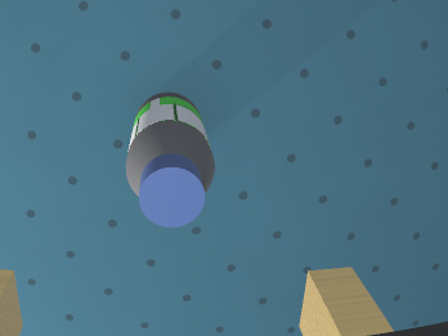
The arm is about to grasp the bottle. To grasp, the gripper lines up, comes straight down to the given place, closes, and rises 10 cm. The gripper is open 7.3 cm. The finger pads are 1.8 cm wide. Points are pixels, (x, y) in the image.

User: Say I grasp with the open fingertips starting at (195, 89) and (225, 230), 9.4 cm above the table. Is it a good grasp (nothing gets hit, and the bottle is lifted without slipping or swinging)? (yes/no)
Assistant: no
